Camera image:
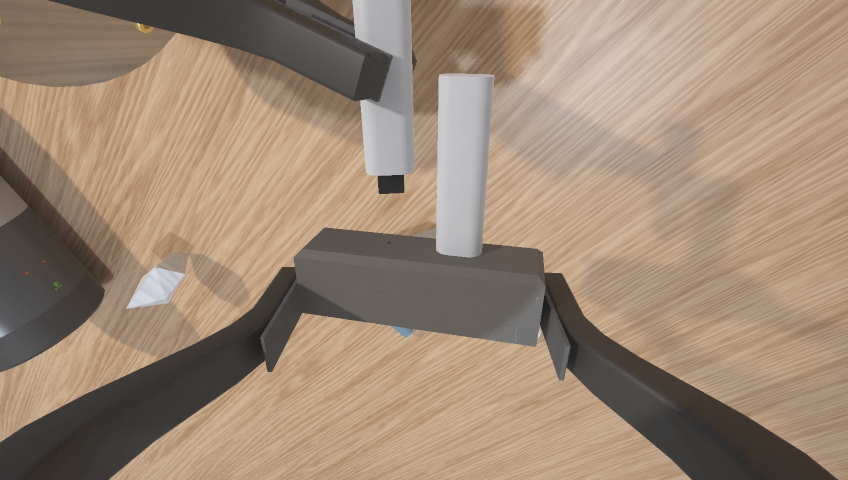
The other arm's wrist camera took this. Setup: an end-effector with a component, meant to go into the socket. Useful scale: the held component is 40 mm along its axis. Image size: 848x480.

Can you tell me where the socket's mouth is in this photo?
(399, 243)
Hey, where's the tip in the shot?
(391, 192)
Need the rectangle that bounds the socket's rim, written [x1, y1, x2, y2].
[386, 241, 412, 245]
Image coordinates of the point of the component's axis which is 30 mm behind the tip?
(383, 31)
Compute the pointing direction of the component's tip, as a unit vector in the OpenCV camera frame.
[0.01, 0.90, 0.45]
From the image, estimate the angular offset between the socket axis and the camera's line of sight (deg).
63.0°
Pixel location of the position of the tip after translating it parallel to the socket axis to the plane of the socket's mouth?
(393, 243)
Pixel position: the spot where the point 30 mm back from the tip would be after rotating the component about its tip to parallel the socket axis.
(385, 31)
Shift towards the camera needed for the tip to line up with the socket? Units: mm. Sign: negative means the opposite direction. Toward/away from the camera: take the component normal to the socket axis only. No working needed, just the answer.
-0.1
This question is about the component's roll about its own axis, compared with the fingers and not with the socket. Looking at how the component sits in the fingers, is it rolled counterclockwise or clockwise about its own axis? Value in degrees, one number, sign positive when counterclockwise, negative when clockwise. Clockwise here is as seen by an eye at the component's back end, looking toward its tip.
25.7
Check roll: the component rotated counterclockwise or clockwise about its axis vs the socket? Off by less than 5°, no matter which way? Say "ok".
Counterclockwise
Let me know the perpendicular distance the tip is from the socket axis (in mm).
1.4 mm
